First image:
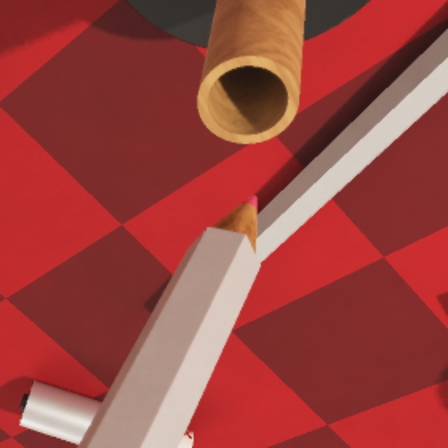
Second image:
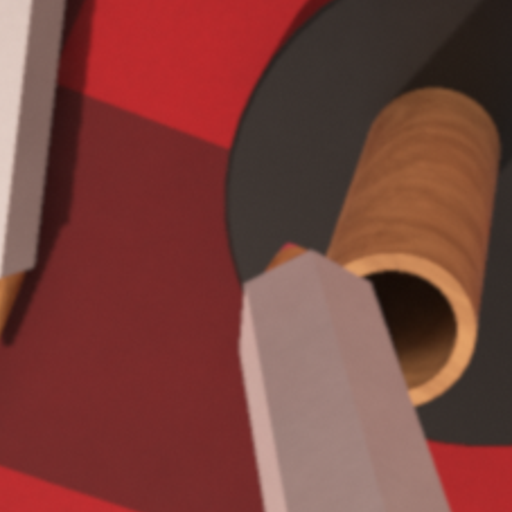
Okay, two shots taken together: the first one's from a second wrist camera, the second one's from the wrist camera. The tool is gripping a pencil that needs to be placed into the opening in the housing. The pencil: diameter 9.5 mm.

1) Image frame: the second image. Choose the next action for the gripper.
Swing the pencil's back end 11° to the left and 5° away from the viewer, pivoting on its leading end. Move the pencil 9.1 mm to the right and 6.9 mm away from the viewer. Then push it straight in.
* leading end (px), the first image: [253, 198]
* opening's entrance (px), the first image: [247, 101]
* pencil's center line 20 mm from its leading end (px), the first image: [211, 281]
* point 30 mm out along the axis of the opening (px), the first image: [228, 241]
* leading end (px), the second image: [289, 250]
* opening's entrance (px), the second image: [390, 331]
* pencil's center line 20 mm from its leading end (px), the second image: [312, 343]
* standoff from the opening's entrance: 6.2 mm
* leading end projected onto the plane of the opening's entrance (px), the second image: [299, 222]
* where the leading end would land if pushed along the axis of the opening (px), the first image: [256, 172]
